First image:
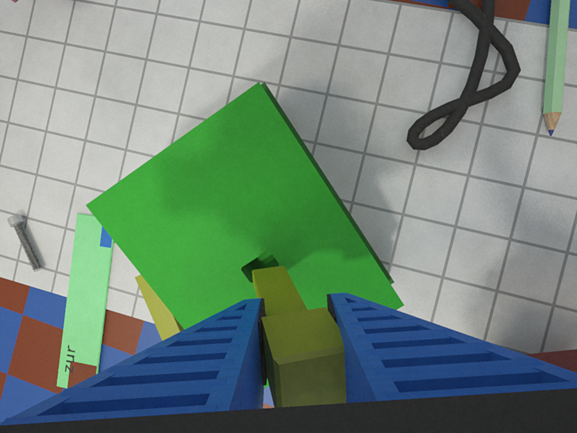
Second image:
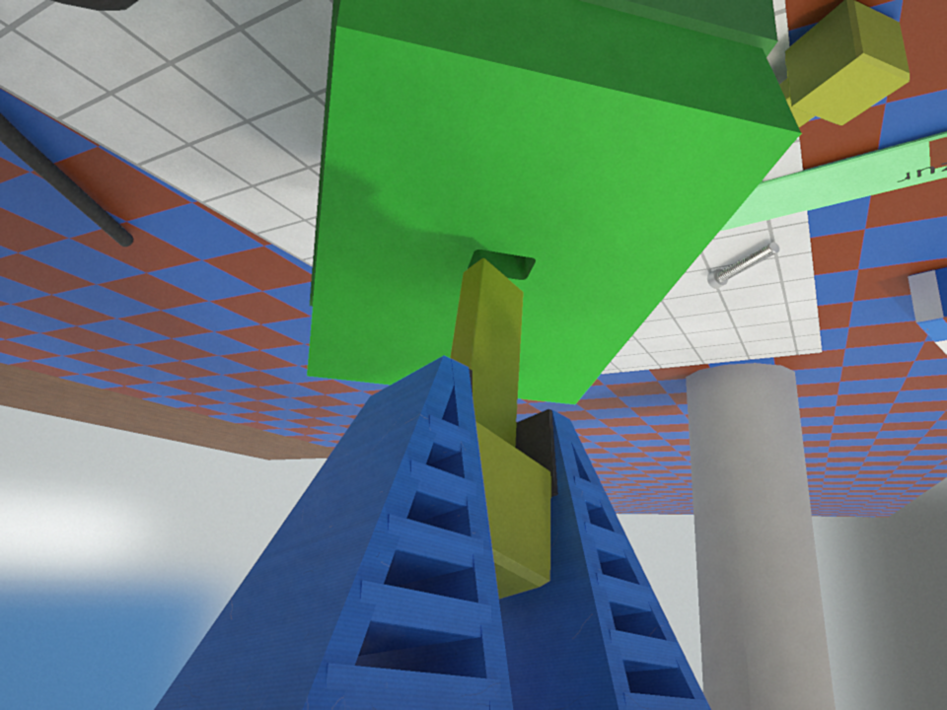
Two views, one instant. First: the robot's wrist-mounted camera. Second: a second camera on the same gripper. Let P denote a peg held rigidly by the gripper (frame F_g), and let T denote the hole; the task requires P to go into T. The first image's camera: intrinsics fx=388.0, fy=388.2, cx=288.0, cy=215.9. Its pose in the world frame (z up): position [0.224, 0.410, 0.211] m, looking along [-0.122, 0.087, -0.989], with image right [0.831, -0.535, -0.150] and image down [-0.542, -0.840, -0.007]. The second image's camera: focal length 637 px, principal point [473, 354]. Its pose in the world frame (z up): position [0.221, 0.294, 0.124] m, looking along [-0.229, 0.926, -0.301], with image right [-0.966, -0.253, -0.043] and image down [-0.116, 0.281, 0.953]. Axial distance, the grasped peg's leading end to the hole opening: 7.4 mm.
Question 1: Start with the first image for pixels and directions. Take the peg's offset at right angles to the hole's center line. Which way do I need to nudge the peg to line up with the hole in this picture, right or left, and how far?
Left, 3.8 mm
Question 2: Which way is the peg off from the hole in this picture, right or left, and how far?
Right, 3.8 mm
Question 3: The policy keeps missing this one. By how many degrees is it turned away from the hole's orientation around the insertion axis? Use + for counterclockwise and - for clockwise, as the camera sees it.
-30°
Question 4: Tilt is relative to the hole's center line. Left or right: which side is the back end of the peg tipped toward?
Right
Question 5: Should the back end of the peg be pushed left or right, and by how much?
Left, 12°
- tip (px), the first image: [268, 275]
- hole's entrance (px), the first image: [260, 266]
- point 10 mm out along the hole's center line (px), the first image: [258, 276]
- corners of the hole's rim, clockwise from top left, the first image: [239, 268], [269, 249], [280, 265], [251, 284]
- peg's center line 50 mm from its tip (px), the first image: [301, 355]
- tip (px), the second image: [493, 283]
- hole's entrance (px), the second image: [501, 265]
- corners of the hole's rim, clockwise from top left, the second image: [475, 248], [537, 258], [525, 280], [465, 271]
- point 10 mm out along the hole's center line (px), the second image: [503, 302]
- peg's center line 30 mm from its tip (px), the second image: [481, 398]
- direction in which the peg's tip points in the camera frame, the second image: [0.09, -0.73, 0.68]
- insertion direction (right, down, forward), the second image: [-0.03, -0.84, 0.54]
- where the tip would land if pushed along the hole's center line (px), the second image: [492, 255]
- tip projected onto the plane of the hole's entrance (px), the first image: [269, 268]
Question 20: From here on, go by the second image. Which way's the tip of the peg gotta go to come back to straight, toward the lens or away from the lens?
Toward
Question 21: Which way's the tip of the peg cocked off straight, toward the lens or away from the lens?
Away
